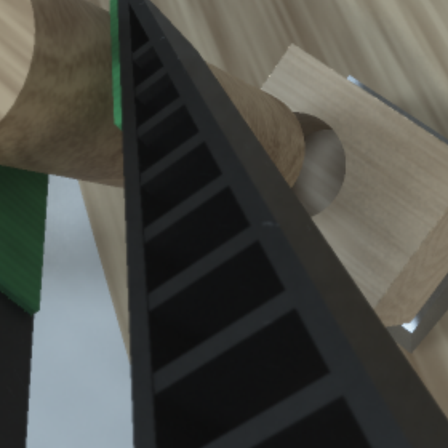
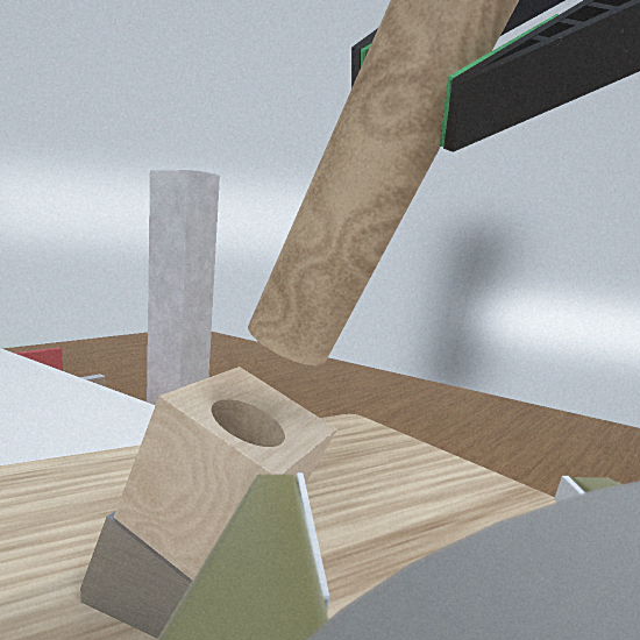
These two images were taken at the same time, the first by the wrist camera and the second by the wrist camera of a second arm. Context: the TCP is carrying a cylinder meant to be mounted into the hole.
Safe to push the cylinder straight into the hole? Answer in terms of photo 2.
Yes. It's lined up and straight, so push it straight in.
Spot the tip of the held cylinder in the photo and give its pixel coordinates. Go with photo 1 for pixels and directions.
(246, 150)
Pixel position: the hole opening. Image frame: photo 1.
(292, 166)
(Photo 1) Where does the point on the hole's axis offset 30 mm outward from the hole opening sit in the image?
(250, 151)
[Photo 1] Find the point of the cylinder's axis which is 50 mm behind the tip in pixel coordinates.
(146, 116)
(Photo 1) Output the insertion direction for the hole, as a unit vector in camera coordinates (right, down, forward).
[0.48, 0.17, 0.86]
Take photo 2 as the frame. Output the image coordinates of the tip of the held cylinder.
(287, 342)
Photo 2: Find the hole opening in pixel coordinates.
(248, 422)
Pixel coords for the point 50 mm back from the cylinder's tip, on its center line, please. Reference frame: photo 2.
(362, 188)
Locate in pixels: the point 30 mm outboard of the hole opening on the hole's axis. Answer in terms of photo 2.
(284, 349)
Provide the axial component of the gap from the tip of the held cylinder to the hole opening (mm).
32.3 mm
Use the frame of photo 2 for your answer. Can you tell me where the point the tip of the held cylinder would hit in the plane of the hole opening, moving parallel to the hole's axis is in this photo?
(248, 422)
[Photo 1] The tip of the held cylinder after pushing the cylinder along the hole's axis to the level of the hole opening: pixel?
(292, 166)
